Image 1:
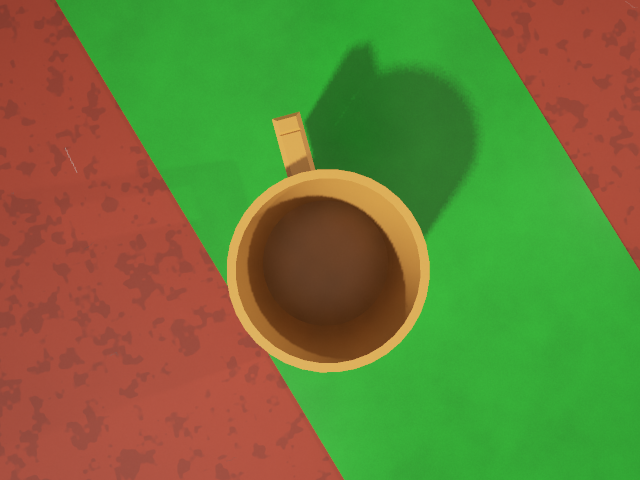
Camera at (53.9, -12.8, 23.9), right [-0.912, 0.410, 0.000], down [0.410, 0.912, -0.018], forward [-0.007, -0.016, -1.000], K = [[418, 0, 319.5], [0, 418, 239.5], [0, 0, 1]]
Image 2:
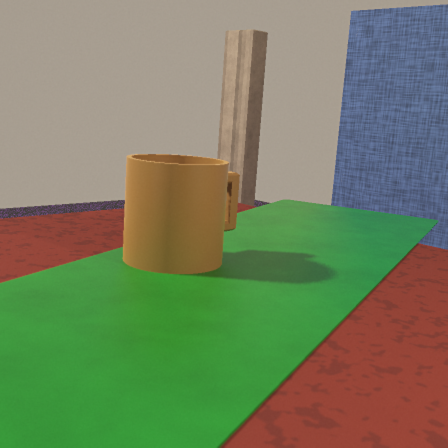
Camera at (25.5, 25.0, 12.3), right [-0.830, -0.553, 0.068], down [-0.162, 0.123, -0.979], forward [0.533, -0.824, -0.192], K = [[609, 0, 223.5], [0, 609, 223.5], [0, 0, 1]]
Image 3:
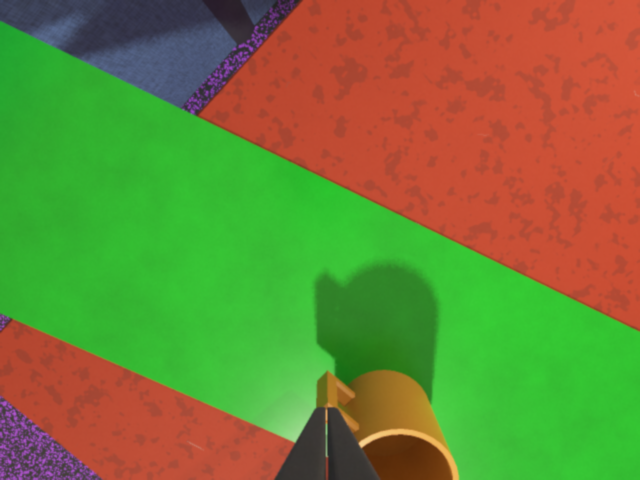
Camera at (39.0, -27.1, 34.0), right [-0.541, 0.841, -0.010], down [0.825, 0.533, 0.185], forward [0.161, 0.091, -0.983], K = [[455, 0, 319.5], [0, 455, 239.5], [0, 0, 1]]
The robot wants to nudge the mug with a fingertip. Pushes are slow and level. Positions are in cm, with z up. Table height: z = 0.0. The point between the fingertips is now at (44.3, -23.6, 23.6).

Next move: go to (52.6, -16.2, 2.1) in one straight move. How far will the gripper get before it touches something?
About 21.5 cm
